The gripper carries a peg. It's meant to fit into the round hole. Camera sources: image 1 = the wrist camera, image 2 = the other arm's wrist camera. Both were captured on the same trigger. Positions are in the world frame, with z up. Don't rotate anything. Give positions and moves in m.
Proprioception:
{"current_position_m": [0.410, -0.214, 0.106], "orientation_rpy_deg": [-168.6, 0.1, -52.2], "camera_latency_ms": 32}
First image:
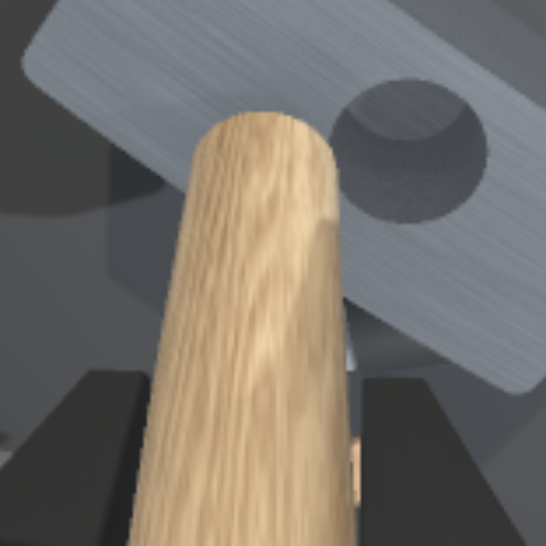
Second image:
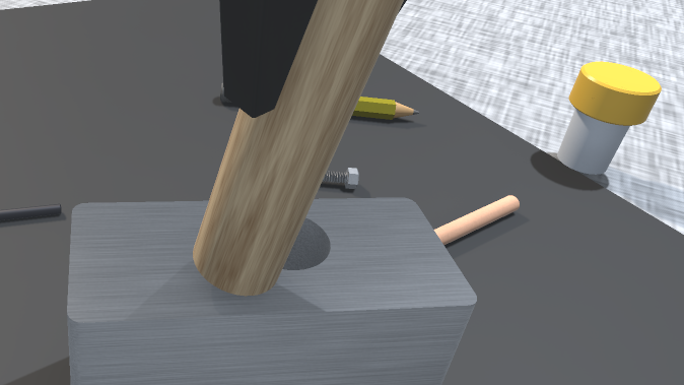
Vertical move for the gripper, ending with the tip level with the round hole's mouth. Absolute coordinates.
[0.410, -0.214, 0.103]

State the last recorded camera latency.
32 ms

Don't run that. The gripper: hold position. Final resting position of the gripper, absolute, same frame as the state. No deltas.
[0.410, -0.214, 0.106]
